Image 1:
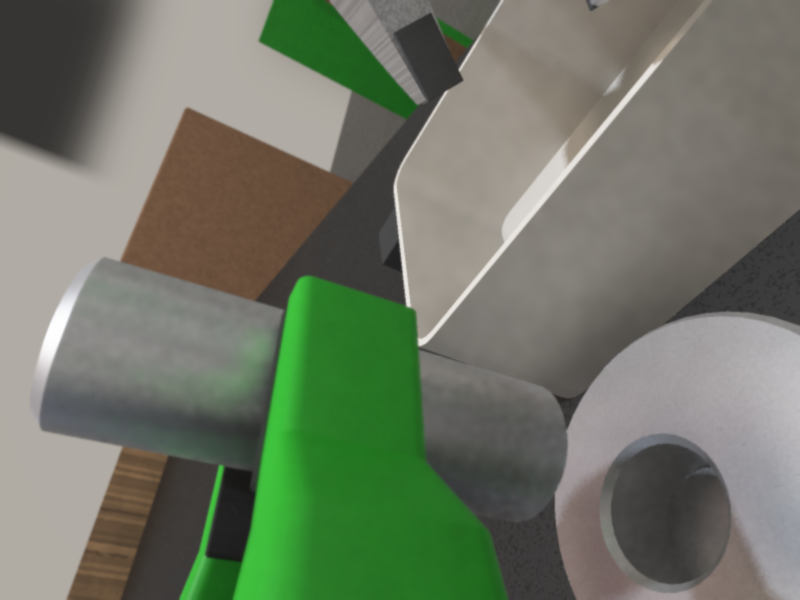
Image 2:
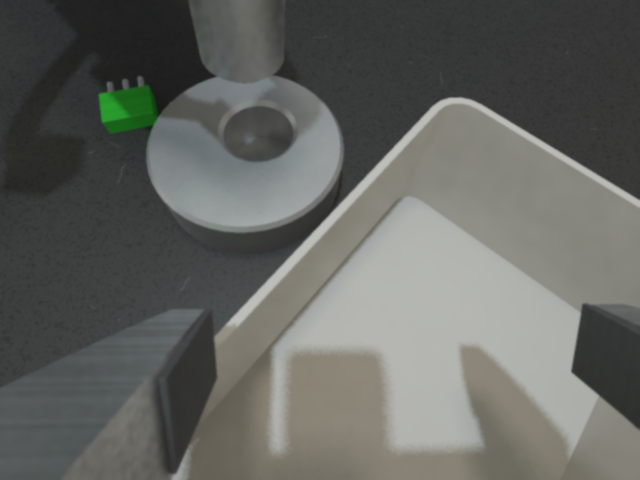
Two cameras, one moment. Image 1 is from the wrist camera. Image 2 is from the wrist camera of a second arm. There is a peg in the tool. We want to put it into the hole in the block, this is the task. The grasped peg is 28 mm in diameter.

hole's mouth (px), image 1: [657, 508]
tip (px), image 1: [529, 452]
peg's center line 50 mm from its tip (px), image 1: [299, 396]
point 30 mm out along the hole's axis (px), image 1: [561, 482]
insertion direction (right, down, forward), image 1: [0.87, 0.33, 0.37]
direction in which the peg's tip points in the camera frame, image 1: [0.90, 0.29, 0.33]
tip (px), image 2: [243, 58]
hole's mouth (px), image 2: [258, 129]
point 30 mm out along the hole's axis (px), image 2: [250, 76]
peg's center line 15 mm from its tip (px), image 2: [239, 15]
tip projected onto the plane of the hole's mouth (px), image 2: [256, 137]
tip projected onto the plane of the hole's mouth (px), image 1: [665, 492]
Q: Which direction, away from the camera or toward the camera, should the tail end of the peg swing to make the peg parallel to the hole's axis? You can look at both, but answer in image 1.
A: toward
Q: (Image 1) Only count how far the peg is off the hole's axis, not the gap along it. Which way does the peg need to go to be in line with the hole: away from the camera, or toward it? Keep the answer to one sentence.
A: It needs to go away from the camera.
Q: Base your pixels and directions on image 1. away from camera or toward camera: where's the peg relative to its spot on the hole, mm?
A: toward camera, 1.4 mm
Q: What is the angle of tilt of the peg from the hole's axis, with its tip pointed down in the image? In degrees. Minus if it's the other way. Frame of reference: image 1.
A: -2
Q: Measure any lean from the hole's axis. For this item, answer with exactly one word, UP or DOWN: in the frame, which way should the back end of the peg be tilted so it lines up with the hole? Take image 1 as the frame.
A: UP
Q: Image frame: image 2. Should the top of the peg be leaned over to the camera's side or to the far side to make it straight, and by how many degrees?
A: To the camera's side, 2 degrees.
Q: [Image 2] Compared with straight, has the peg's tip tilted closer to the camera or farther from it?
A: Closer to the camera.
